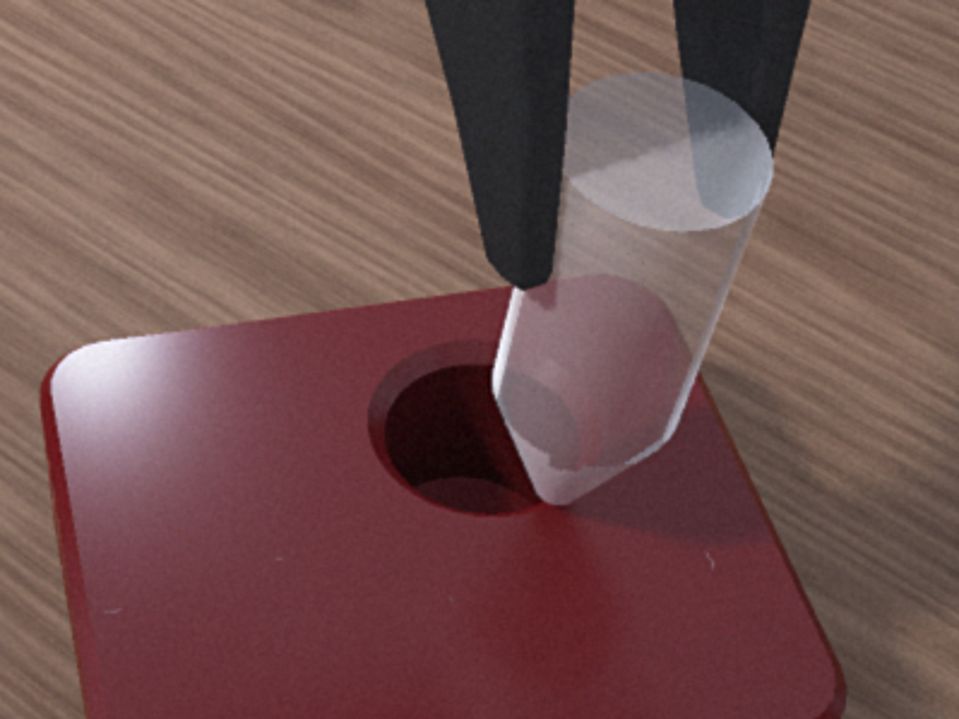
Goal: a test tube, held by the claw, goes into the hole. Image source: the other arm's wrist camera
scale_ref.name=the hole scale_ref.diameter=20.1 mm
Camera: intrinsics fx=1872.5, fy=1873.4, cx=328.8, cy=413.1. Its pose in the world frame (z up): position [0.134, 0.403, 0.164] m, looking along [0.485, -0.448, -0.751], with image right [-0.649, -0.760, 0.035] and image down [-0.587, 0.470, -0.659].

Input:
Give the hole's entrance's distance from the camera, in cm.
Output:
18.9 cm
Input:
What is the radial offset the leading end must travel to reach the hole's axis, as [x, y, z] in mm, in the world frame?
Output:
[11.4, -1.5, 0.0]
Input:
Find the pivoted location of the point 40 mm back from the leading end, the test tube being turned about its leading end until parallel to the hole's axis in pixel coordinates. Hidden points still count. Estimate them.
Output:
(619, 173)
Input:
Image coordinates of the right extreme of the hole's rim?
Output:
(583, 441)
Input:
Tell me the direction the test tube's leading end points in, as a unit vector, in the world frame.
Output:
[0.09, -0.01, -1.00]
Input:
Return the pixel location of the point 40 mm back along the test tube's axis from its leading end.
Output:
(646, 200)
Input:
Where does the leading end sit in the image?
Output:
(556, 486)
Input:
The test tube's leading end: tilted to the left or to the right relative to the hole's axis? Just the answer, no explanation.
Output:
Left
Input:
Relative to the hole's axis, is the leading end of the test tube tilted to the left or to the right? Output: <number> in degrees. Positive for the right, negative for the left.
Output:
-4
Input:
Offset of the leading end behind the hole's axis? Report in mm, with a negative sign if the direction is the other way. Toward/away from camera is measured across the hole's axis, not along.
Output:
-8
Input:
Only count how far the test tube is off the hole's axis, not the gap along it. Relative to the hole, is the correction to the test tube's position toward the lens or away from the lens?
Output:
Away from the lens
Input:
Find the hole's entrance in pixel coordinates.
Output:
(484, 424)
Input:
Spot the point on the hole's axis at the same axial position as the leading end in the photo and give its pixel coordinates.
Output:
(486, 410)
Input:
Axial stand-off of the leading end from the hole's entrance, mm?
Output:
2 mm
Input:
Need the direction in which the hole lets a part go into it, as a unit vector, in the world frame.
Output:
[0.00, 0.00, -1.00]
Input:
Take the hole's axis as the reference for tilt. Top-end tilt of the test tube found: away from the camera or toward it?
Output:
The top end is tilted 4° toward the camera.
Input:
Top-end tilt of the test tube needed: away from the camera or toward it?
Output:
The top end needs tilting 4° away from the camera.
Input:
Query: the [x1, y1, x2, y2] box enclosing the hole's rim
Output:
[385, 352, 583, 502]
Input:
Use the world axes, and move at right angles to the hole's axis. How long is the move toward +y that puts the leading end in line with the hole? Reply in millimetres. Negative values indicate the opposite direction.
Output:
-1
